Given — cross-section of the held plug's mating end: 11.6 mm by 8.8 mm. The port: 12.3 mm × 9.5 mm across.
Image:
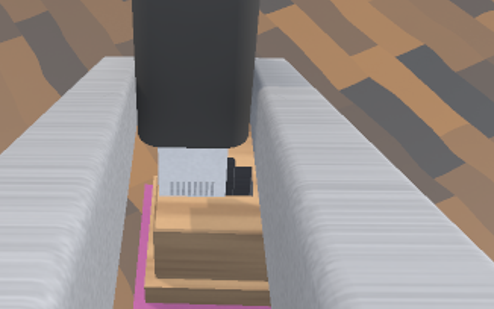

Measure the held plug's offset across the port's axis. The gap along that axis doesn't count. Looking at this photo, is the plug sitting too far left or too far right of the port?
It's sitting too far left.
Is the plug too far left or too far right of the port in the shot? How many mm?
Left, 5.2 mm
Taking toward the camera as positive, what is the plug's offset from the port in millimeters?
7.2 mm
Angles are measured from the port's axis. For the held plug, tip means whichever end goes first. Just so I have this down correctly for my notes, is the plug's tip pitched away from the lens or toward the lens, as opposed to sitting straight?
Toward
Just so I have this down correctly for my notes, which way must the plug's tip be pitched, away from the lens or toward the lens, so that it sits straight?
Away
